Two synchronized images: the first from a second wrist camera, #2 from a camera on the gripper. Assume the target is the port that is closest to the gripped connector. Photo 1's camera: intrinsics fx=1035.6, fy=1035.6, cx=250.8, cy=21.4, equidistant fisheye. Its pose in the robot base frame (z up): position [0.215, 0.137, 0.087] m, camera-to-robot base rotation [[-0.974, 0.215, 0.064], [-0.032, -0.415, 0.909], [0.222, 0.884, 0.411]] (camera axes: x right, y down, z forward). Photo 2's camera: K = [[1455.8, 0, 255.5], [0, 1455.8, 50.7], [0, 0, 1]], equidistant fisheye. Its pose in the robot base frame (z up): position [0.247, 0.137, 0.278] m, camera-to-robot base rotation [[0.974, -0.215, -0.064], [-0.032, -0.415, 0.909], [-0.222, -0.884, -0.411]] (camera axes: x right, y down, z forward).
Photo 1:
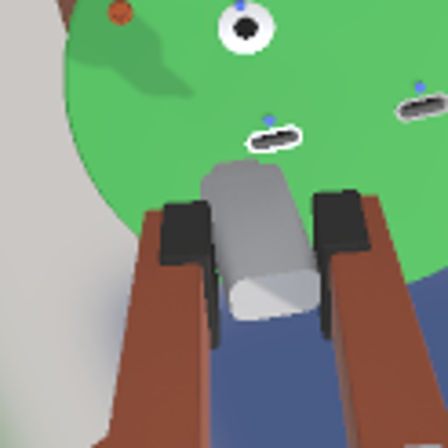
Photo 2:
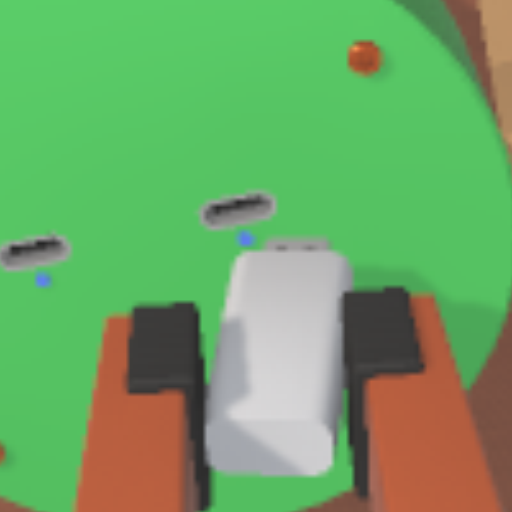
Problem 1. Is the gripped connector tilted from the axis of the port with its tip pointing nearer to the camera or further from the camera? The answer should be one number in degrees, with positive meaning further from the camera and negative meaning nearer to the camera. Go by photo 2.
-1

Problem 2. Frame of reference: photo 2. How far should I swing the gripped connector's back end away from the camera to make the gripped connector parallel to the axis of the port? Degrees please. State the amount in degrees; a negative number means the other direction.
-1

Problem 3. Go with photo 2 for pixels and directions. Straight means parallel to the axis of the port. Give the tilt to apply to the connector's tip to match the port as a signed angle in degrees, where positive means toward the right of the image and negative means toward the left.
-8°

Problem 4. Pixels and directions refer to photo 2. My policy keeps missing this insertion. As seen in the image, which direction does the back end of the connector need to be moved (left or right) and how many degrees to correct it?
Right, 8 degrees

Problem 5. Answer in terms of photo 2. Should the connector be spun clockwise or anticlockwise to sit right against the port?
anticlockwise

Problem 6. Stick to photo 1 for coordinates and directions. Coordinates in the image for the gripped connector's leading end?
(235,166)

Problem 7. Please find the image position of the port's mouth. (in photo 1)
(274,139)

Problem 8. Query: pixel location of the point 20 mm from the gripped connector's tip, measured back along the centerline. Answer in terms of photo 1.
(255,228)

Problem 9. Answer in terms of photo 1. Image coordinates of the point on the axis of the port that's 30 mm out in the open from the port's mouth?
(284,237)

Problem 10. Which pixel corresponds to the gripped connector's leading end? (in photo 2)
(298,244)

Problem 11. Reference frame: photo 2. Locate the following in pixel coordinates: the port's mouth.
(237,210)

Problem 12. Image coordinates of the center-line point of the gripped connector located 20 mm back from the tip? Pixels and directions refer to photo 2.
(283,343)

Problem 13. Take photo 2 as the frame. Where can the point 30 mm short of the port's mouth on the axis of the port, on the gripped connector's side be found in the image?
(243,347)

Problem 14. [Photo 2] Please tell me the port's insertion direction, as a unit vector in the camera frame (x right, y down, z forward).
[-0.03, -0.41, 0.91]

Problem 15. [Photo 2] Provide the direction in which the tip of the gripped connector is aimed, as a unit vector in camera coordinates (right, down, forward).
[0.11, -0.44, 0.89]

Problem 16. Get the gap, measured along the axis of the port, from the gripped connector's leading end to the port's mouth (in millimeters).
8.6

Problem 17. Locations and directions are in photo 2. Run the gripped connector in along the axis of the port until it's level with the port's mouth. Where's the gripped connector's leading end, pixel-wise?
(294,209)

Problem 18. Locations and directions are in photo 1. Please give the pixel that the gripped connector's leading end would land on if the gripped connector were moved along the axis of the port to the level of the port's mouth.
(234,140)
